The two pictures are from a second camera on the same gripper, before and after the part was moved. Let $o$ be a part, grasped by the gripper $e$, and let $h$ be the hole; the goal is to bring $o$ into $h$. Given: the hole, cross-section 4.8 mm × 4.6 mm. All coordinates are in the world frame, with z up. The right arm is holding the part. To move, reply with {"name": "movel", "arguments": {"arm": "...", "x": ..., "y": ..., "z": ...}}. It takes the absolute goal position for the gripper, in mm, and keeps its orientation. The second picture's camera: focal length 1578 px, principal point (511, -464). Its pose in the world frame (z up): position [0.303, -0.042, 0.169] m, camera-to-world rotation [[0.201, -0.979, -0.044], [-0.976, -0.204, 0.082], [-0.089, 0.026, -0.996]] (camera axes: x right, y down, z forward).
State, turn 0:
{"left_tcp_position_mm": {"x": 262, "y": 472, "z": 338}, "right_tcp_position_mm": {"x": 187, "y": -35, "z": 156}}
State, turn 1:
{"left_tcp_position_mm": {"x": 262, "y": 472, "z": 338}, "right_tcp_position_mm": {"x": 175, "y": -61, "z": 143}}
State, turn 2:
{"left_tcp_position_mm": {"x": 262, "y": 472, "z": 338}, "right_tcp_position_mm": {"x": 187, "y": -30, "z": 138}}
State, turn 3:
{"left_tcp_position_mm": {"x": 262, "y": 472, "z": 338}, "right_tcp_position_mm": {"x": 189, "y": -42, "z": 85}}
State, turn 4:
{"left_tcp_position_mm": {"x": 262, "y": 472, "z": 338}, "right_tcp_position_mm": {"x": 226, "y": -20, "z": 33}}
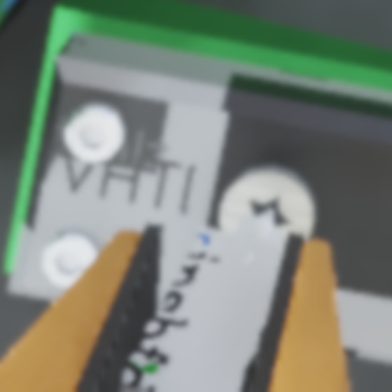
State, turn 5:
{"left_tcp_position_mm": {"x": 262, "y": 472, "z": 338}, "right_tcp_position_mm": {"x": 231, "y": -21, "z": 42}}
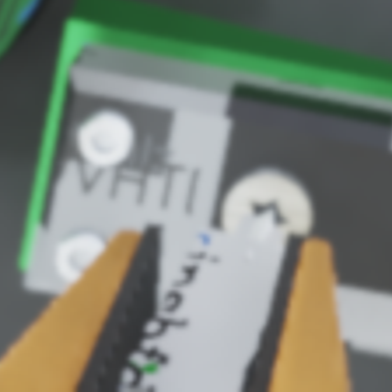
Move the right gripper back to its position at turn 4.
{"name": "movel", "arguments": {"arm": "right", "x": 226, "y": -20, "z": 33}}
